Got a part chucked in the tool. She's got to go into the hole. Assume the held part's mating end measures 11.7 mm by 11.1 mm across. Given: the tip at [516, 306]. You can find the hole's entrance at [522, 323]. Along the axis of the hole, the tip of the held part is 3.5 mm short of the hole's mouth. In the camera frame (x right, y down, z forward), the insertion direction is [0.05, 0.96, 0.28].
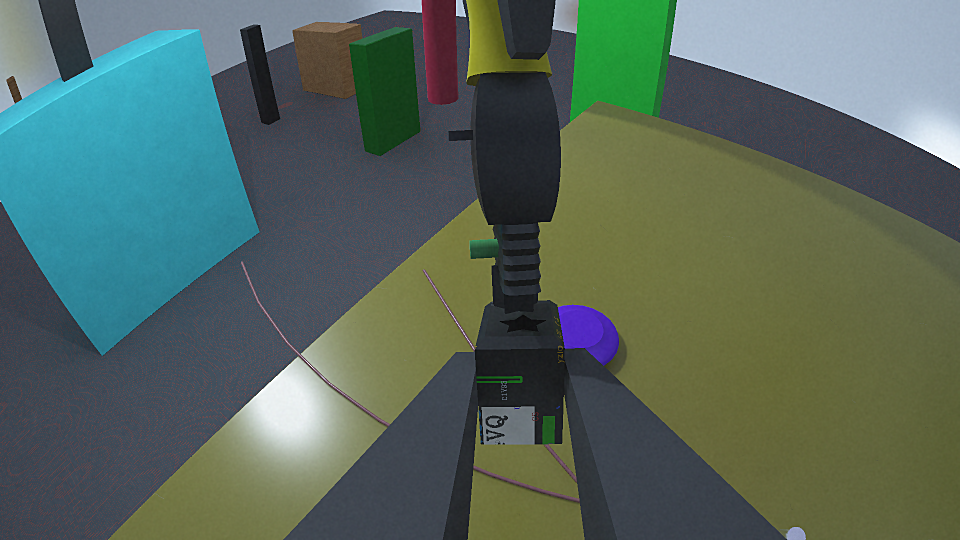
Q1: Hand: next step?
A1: Turn the part 9° clockwise, as seen from its tail end. Shift the part 1.5 mm right and 2.9 mm closer to the camera. Then slide it straight in.

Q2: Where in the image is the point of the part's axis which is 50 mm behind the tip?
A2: [508, 105]

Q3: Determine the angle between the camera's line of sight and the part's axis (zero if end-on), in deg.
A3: 70°

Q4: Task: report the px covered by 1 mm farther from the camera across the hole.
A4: 1.5

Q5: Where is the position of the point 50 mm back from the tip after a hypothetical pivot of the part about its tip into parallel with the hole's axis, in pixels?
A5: [508, 105]

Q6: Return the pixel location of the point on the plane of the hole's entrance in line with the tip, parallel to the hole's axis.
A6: [517, 319]

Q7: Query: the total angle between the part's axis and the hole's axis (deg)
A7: 1°
